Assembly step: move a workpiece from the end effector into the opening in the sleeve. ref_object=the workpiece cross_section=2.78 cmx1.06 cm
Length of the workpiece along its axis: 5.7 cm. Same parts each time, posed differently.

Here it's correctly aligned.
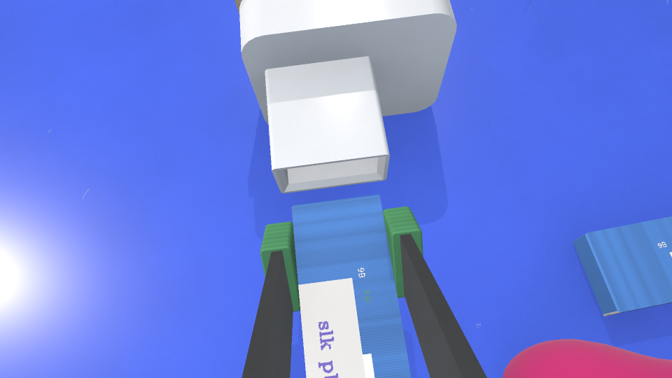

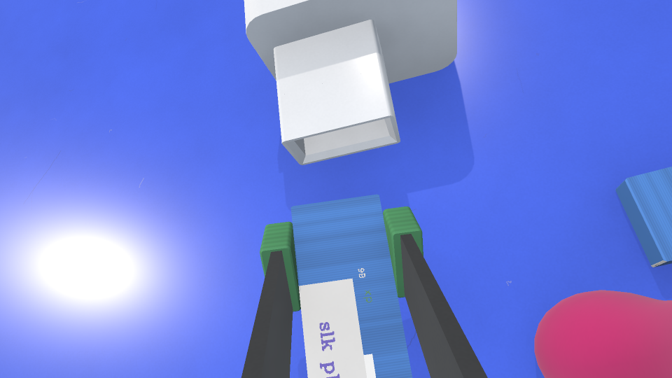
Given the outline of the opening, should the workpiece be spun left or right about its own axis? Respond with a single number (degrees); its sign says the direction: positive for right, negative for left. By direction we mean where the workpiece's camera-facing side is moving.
-12

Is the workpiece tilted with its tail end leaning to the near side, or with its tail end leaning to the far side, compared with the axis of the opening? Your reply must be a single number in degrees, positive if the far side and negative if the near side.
0

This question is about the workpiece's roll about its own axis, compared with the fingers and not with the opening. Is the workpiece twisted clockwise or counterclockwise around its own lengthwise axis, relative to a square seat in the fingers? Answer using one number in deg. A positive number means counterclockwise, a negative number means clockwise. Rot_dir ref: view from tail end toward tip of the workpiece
0

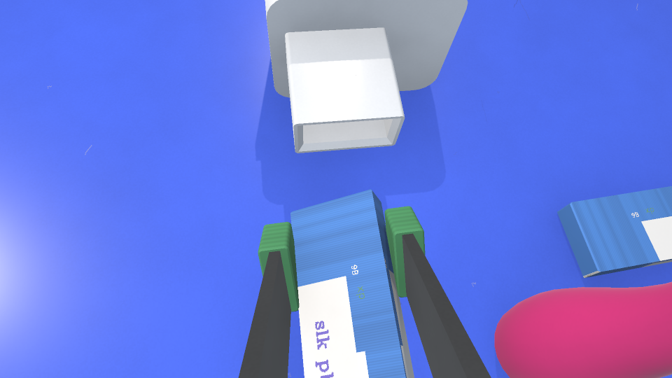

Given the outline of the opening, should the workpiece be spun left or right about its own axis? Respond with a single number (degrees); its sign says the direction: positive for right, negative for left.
24

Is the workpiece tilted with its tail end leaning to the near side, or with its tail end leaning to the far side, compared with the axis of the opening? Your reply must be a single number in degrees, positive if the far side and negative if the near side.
-4

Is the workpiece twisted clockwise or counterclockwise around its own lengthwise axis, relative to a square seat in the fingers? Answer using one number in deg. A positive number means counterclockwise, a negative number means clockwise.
18

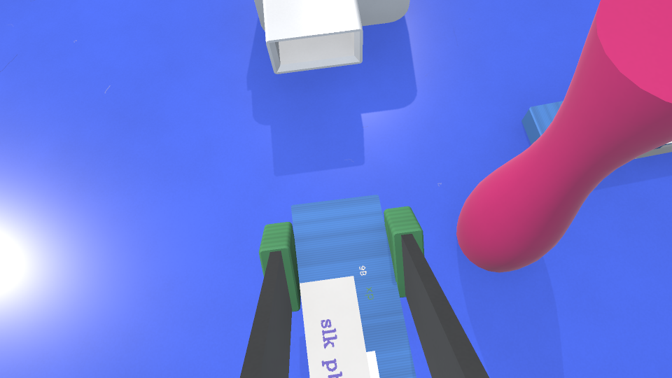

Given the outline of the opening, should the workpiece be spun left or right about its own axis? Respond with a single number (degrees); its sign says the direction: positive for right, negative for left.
-4

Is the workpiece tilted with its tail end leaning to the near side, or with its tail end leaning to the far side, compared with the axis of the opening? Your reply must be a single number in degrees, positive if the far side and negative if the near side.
-3

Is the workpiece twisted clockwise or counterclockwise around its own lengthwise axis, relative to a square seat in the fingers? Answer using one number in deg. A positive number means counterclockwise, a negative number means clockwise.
-4

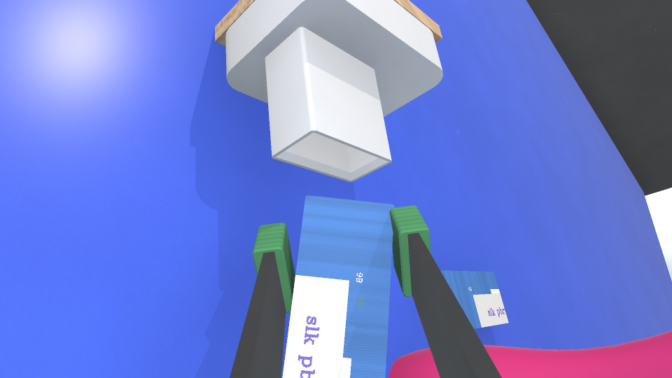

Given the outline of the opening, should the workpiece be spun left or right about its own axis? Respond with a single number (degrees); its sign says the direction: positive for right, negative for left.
42

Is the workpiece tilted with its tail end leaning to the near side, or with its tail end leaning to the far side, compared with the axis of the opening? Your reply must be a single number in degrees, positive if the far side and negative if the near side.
2

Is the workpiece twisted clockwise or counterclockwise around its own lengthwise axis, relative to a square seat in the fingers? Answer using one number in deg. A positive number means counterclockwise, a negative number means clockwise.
-5

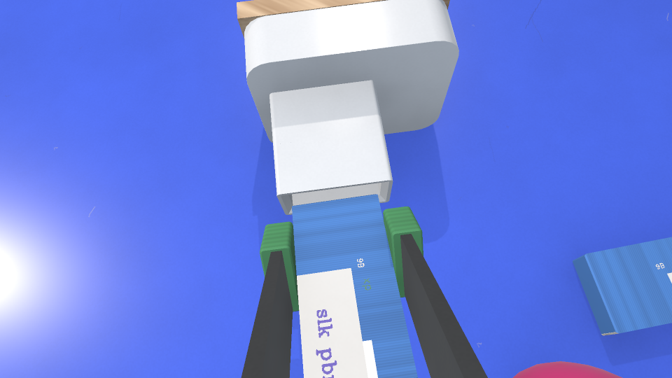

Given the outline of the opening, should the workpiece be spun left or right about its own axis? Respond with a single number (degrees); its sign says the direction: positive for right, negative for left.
0

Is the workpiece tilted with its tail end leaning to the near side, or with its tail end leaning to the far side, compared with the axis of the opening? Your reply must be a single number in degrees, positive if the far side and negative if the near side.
-15

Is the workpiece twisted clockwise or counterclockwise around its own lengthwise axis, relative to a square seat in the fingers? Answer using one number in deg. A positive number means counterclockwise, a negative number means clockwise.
0

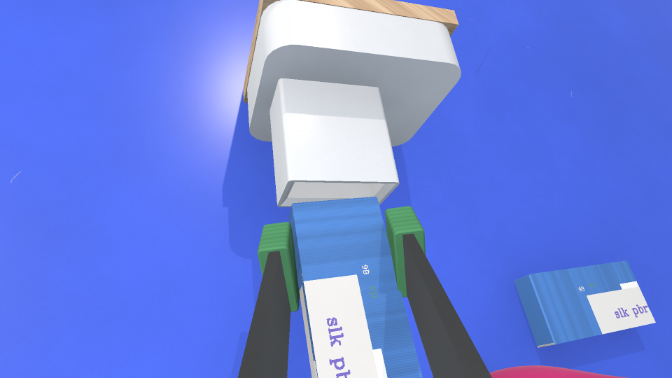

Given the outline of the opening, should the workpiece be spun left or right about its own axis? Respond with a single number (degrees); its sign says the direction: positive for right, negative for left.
6

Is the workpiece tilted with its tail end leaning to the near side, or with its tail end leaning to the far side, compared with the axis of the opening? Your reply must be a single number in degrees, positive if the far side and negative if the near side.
-2

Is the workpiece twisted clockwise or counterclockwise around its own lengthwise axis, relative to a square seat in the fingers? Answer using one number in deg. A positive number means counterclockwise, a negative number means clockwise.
-14

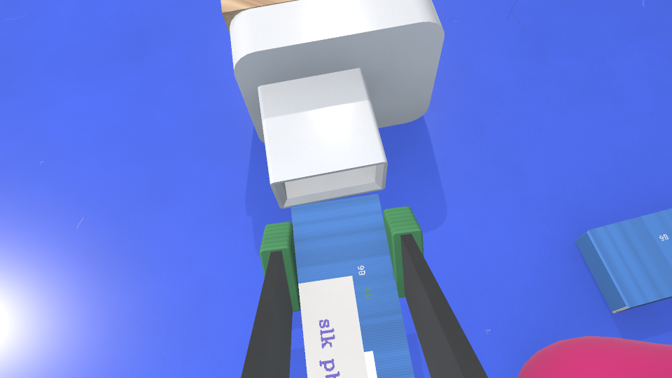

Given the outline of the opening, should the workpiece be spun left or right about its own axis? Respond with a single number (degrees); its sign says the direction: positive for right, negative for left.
0

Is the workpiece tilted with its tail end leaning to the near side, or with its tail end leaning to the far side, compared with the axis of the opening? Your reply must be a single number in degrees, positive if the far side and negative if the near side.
0

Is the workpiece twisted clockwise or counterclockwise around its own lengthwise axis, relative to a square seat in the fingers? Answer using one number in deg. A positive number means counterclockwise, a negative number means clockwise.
0
